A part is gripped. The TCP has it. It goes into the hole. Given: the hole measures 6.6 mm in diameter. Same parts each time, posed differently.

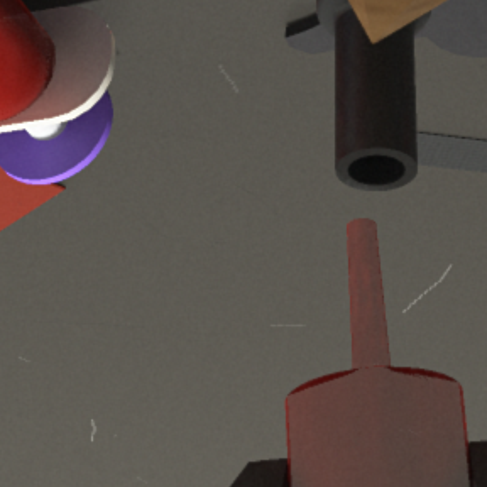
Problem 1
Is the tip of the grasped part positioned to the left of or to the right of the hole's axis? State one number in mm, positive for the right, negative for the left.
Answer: -2

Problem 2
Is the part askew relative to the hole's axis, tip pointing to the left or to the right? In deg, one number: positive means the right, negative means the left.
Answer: -3

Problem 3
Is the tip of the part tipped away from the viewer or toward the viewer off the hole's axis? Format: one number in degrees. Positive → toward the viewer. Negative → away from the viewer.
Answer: 0
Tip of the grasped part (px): (361, 225)
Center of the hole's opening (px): (376, 170)

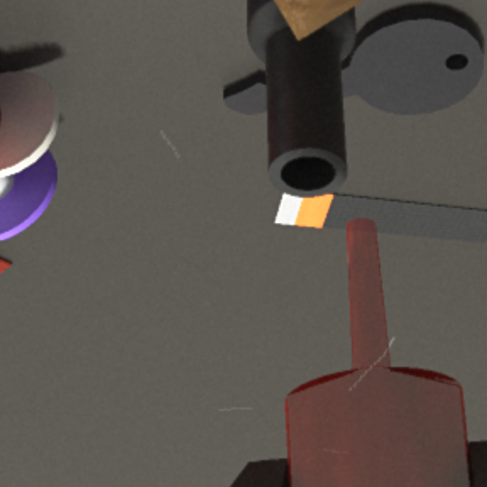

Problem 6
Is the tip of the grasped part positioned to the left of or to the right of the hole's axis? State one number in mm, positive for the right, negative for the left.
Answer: 6

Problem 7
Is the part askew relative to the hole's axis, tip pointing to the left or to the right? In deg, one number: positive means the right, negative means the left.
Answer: -1

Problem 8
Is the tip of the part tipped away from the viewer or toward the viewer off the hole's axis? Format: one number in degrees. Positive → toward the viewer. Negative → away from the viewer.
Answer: 7
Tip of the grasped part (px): (361, 225)
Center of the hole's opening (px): (308, 173)

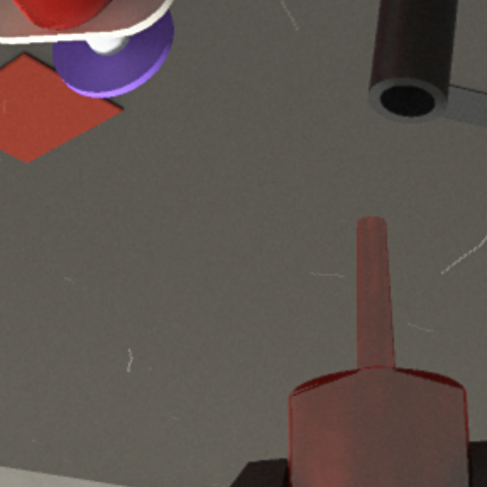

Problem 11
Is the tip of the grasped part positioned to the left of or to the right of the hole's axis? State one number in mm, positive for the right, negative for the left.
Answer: -3

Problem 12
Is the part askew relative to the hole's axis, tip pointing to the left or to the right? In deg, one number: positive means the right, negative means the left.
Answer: -8

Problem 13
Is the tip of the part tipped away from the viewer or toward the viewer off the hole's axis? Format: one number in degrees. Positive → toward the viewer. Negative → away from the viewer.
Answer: -1
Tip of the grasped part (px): (371, 223)
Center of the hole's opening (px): (407, 101)

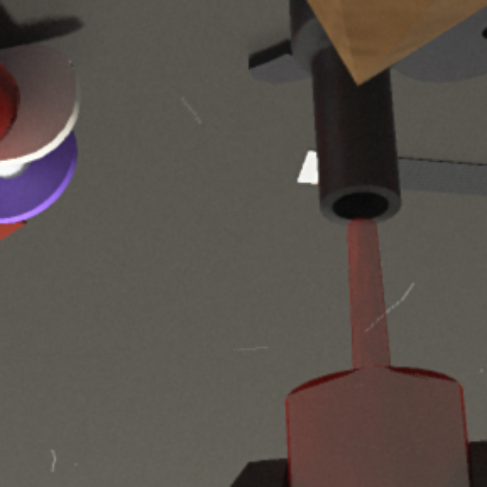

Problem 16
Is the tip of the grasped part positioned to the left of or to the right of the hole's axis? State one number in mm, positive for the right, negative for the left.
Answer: 0

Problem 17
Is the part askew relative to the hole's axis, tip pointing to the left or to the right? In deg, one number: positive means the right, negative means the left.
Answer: 0

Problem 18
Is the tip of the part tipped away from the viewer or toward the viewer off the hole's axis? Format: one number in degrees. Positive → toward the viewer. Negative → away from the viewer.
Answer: 0
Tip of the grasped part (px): (361, 225)
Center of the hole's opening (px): (360, 206)
